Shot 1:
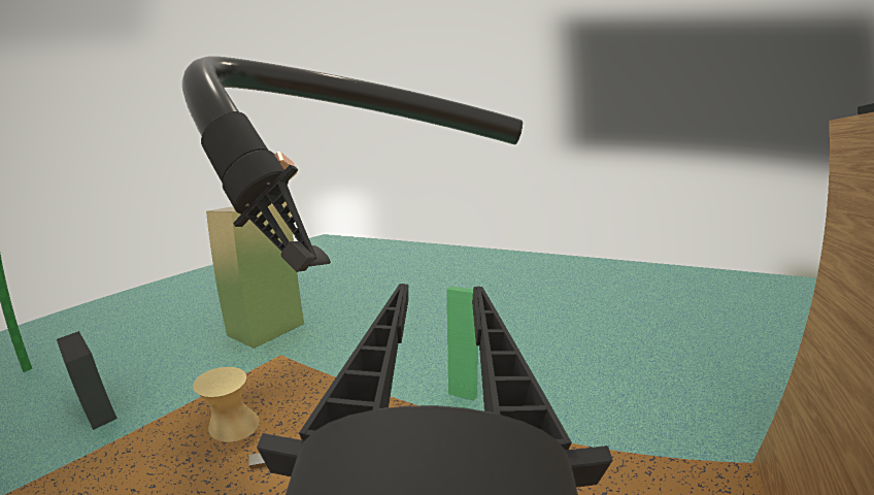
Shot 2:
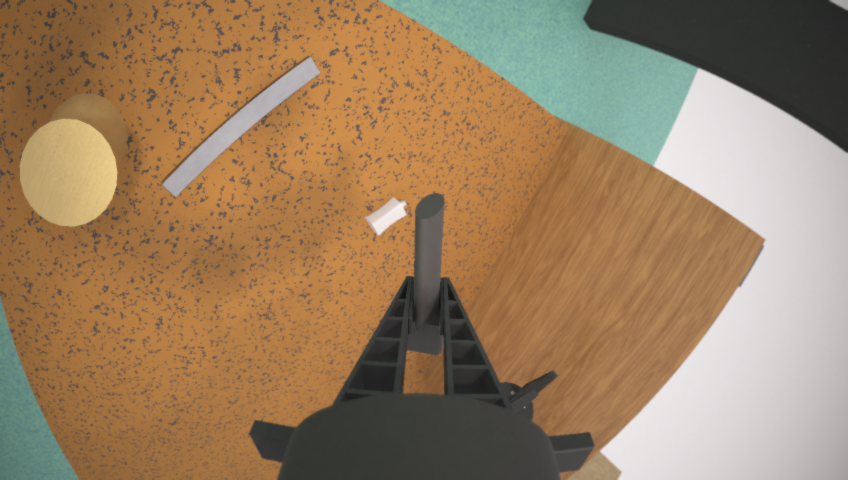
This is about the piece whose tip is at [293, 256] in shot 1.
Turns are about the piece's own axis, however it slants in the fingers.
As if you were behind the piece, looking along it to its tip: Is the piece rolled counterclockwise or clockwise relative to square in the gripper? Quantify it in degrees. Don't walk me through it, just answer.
Clockwise, 11 degrees
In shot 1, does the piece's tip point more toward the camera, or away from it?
Toward
